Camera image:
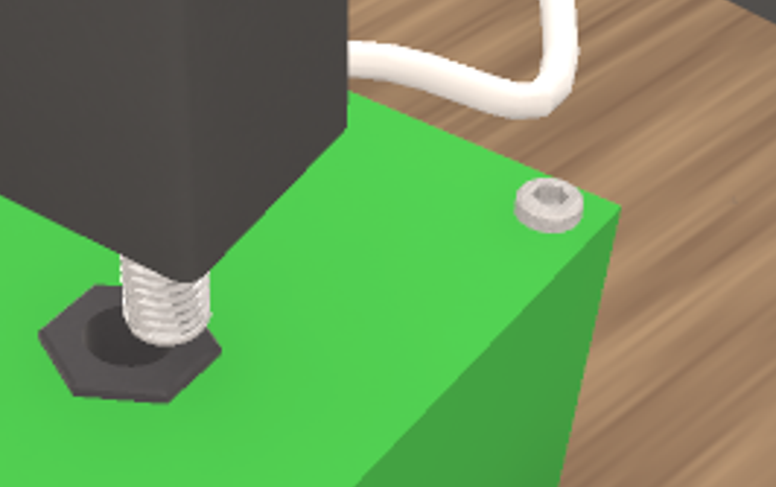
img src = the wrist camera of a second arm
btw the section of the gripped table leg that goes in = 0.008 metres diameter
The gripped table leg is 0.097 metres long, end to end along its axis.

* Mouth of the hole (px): (129, 335)
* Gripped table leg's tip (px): (167, 316)
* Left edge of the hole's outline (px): (82, 334)
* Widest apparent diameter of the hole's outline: 94 px
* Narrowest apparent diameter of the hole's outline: 61 px
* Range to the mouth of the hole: 18.9 cm
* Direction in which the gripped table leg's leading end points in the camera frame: [0.02, 0.57, 0.82]
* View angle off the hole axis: 50°
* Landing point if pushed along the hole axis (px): (167, 333)
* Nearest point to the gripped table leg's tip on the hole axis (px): (129, 317)

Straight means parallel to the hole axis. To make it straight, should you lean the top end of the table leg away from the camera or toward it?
away

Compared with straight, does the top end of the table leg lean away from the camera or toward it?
toward

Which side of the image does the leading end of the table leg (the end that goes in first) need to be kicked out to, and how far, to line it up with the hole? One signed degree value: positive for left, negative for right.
3°

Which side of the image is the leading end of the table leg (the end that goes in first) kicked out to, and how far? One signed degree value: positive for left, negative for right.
-3°

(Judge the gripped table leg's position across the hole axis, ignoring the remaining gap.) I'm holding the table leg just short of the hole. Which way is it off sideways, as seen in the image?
Right.

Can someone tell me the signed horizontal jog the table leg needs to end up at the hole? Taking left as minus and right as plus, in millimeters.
-3.5 mm
